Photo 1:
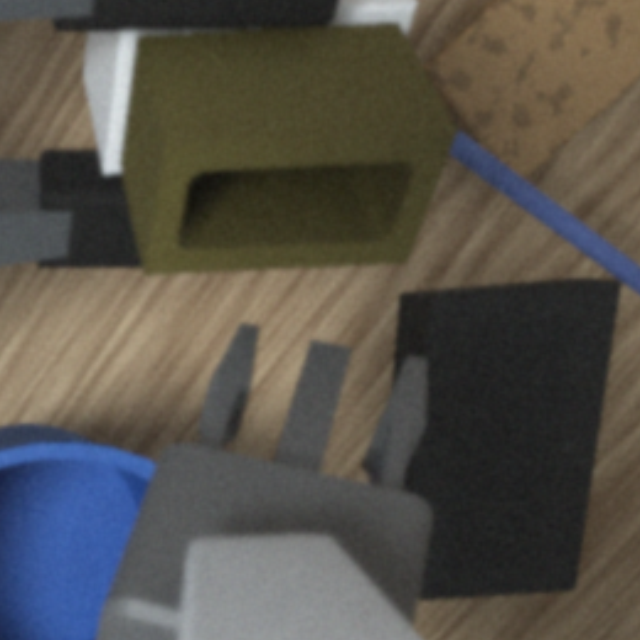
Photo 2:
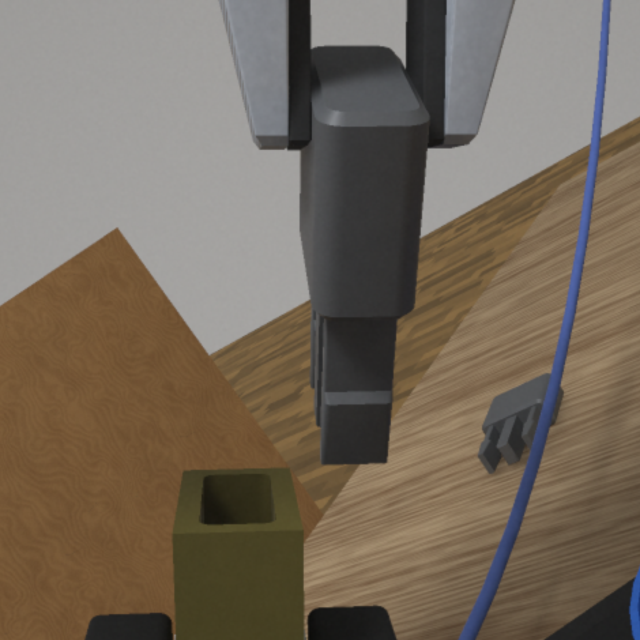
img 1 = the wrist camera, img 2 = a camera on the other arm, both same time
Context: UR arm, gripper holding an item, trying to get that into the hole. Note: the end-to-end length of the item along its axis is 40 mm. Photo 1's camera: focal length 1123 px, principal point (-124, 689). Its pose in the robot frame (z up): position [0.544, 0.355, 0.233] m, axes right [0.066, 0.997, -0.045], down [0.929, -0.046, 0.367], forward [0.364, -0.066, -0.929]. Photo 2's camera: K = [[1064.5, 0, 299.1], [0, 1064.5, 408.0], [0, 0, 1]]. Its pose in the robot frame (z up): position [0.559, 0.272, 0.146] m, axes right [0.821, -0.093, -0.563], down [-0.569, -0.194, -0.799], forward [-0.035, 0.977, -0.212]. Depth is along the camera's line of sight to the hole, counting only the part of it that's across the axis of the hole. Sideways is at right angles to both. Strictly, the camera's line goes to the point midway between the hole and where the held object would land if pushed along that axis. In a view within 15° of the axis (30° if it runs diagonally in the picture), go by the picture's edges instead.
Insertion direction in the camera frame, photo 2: [0.01, 0.98, 0.20]
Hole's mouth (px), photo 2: (237, 497)
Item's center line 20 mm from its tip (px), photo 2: (353, 265)
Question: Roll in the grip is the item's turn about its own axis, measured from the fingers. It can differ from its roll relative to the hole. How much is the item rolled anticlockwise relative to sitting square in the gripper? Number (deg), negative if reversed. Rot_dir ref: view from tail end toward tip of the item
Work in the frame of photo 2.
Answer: 0
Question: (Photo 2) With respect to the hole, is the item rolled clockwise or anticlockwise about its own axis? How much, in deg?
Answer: 0°
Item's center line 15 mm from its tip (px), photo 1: (294, 471)
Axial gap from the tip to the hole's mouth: 7.8 mm
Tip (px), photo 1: (322, 370)
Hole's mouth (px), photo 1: (292, 207)
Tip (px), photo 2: (346, 419)
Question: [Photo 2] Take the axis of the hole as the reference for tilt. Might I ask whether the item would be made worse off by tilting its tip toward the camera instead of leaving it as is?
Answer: No
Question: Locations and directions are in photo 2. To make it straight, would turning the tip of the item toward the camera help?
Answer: Yes
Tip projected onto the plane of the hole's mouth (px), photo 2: (346, 483)
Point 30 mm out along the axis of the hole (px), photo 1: (372, 426)
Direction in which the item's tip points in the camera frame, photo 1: [0.38, -0.77, 0.51]
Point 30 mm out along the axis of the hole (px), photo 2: (231, 231)
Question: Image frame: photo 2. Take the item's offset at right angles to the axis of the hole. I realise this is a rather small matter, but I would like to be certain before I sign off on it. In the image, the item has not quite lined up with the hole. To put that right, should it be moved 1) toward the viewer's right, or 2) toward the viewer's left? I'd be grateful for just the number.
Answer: 2
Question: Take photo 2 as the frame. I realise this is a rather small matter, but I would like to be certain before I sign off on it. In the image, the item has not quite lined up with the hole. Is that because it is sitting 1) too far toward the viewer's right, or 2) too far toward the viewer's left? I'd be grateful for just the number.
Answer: 1
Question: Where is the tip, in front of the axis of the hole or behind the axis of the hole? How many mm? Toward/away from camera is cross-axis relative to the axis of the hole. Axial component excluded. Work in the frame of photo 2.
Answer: 5.3 mm behind
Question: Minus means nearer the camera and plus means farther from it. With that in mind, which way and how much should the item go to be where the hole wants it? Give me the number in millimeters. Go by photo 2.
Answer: -5.3 mm
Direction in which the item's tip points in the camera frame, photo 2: [-0.01, 0.83, 0.55]
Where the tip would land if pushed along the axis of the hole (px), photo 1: (305, 321)
